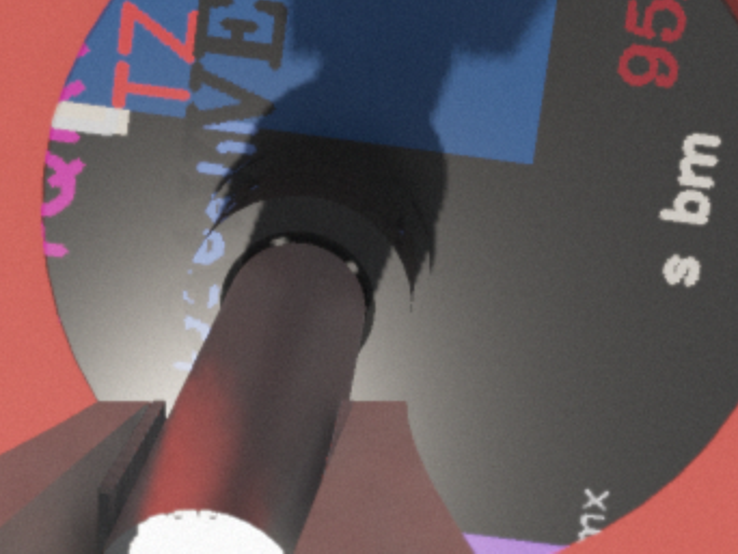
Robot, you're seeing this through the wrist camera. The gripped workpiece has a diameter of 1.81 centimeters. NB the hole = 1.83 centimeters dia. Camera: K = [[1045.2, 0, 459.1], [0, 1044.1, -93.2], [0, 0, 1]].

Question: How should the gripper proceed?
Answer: It's lined up and straight, so slide it straight in.
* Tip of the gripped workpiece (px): (296, 309)
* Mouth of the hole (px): (297, 306)
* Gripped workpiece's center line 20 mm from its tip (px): (268, 394)
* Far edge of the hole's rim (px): (276, 369)
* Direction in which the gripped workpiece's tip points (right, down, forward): [0.00, -0.09, 1.00]
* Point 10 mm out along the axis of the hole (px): (284, 345)
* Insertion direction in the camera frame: [0.00, -0.09, 1.00]
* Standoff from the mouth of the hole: 1.0 mm
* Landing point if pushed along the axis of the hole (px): (297, 306)
